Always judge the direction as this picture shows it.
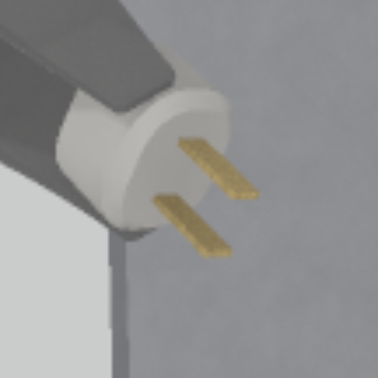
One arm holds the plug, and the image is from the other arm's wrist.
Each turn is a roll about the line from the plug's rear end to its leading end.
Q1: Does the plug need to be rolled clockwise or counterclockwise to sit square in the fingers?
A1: Counterclockwise
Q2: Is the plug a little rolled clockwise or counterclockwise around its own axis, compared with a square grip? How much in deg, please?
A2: Clockwise, 31.4°
